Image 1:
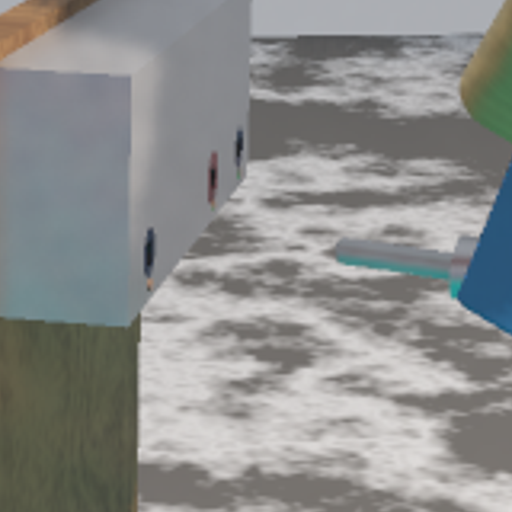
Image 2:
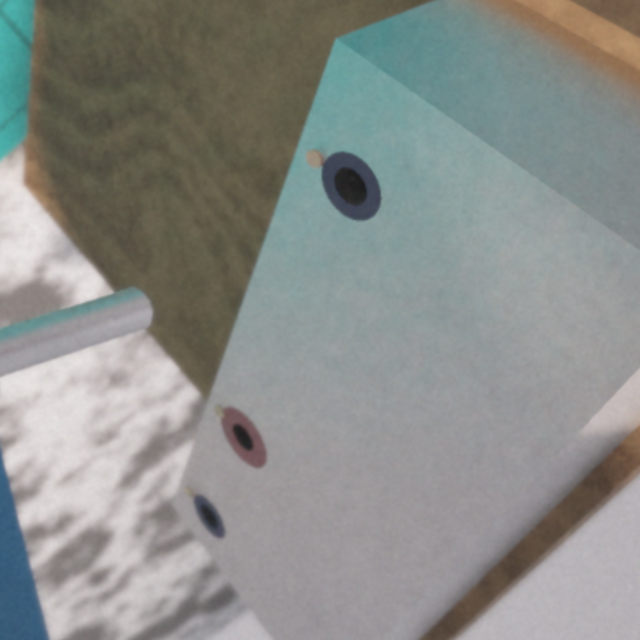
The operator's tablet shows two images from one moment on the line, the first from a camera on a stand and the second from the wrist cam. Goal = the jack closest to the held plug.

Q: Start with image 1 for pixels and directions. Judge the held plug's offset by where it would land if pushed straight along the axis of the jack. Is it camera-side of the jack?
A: Yes.

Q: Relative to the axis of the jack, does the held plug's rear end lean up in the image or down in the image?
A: down

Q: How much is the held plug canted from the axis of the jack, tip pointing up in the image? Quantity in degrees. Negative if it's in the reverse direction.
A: 4

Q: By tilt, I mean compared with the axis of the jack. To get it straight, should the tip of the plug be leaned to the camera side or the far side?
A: Lean it 8° to the camera side.
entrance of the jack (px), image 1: (149, 252)
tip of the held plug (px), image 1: (337, 249)
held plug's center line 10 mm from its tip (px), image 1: (403, 259)
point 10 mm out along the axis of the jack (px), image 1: (215, 257)
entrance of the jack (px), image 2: (350, 186)
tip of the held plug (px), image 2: (143, 306)
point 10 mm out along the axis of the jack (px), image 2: (275, 220)
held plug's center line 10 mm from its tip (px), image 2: (51, 336)
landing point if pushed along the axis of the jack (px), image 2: (368, 201)
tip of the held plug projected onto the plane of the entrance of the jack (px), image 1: (149, 236)
